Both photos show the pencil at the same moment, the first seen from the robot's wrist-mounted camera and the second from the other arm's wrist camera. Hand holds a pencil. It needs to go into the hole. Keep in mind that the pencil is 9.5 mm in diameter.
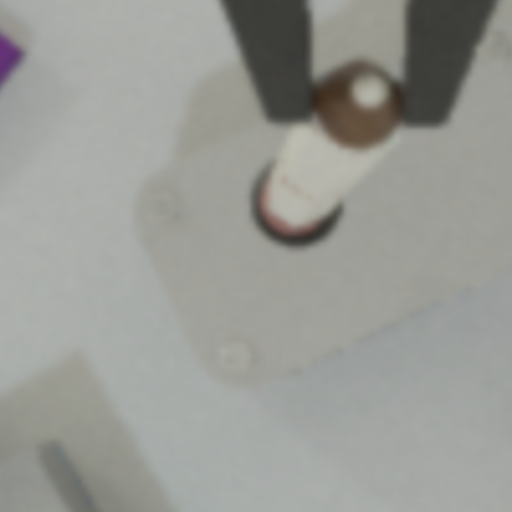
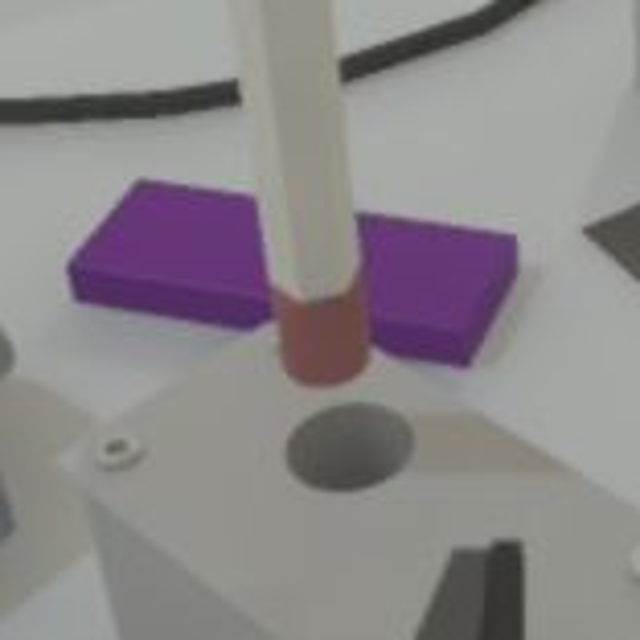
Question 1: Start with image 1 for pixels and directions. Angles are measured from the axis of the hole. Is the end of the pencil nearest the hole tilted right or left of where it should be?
left
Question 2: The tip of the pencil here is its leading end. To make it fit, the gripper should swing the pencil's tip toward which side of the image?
Right
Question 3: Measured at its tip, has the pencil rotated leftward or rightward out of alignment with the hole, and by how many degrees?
Leftward, 4.6°
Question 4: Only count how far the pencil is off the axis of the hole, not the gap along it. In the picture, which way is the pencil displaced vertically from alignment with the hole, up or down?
Down
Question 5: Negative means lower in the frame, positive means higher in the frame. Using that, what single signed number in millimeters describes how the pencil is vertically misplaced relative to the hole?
-1.1 mm
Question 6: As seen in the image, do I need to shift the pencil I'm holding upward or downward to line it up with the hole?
upward
